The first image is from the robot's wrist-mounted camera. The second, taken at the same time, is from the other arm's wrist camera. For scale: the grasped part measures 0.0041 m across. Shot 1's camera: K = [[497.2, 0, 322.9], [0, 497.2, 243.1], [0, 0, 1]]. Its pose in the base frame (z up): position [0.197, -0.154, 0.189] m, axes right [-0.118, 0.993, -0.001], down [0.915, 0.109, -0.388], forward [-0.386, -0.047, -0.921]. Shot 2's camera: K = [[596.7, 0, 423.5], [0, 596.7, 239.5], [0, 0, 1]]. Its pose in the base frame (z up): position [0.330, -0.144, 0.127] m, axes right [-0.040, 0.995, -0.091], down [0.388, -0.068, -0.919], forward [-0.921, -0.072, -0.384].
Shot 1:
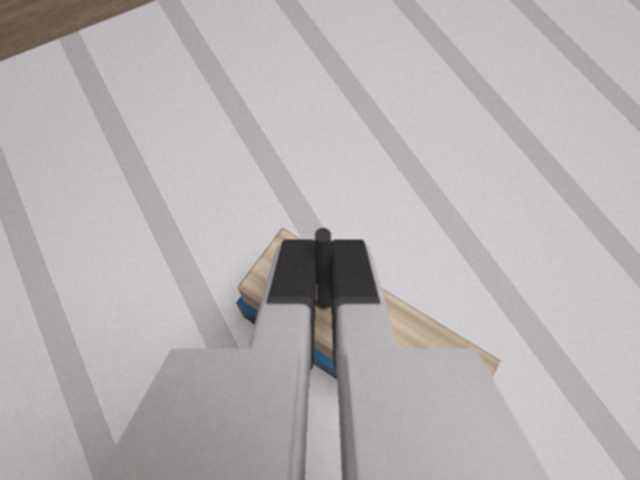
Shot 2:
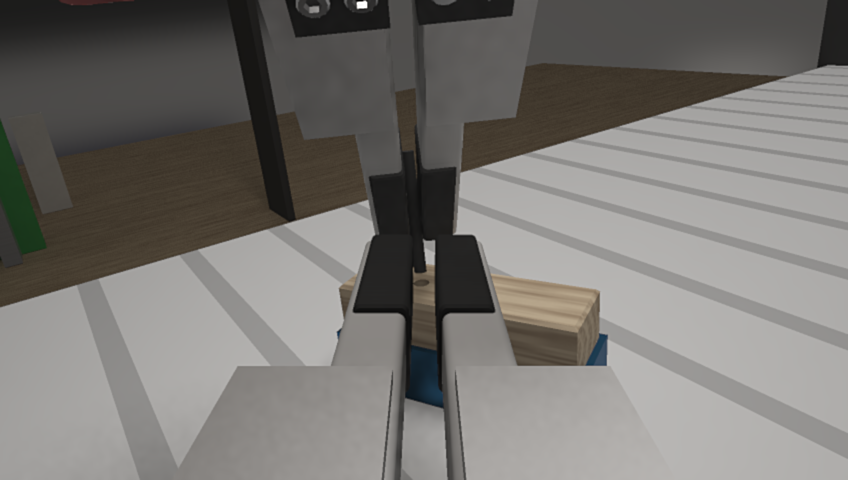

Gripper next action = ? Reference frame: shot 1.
Swing the grasped part's rear end 8° toward the camera, pivoting on its tip. Move the grasped part 1 mm away from the camera. Then slide it straight in.
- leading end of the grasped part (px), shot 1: (323, 302)
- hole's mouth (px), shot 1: (323, 302)
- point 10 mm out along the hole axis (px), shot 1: (323, 293)
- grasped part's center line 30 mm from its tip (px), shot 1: (323, 253)
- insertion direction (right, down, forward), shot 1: [0.00, 0.39, 0.92]
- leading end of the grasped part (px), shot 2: (420, 271)
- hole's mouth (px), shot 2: (421, 283)
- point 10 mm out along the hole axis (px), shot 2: (418, 255)
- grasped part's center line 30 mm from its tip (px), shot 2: (410, 180)
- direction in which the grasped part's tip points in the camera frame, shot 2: [0.10, 0.96, 0.25]
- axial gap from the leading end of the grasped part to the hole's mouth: 5 mm
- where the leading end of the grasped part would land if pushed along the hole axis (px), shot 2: (421, 284)
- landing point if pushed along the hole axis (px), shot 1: (323, 307)
